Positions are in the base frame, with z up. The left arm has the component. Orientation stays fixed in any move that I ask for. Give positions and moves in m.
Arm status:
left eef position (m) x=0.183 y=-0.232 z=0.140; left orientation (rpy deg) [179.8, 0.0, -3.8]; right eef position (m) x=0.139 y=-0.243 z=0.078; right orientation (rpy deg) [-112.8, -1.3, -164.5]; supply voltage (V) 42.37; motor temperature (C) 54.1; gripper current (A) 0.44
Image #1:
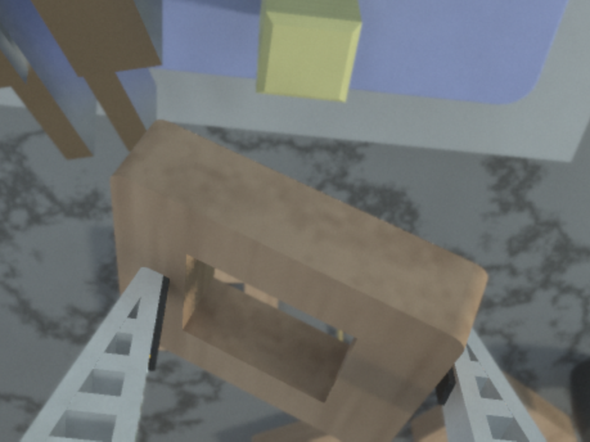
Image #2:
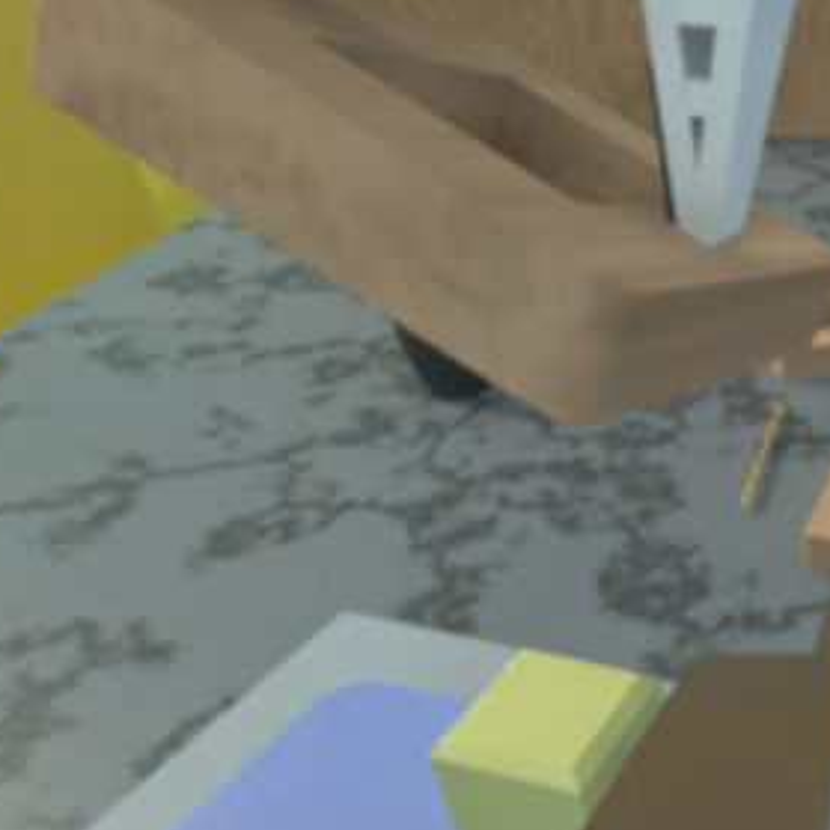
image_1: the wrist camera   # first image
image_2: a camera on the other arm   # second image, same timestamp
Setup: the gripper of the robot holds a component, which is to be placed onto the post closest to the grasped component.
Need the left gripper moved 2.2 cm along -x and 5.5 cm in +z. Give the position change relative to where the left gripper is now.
x=-0.022 y=0.000 z=0.055
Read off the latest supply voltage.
42.37 V
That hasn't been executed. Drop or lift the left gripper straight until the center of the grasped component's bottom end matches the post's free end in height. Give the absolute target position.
x=0.183 y=-0.232 z=0.079
